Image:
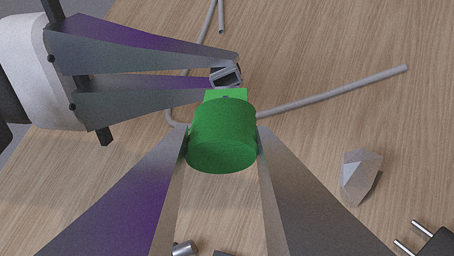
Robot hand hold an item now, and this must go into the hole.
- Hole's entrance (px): [225, 81]
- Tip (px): [227, 90]
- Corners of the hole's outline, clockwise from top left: [212, 81], [234, 71], [238, 80], [217, 90]
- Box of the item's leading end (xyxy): [215, 85, 239, 95]
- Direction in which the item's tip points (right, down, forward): [0.04, -0.45, 0.89]
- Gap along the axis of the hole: 10.7 mm
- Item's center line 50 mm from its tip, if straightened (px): [228, 135]
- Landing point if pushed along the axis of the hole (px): [227, 83]
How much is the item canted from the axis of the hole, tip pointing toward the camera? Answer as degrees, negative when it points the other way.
1
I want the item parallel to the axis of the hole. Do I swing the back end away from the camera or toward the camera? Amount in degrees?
Toward, 1°
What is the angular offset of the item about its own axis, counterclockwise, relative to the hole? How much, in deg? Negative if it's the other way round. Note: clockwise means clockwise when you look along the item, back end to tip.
-20
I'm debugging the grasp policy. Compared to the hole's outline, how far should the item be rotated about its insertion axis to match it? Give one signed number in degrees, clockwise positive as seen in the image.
-20°
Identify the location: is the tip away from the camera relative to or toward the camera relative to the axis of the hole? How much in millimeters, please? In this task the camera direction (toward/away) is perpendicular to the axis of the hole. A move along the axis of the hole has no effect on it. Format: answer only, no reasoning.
Away, 1.5 mm
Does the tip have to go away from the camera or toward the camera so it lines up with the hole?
Toward
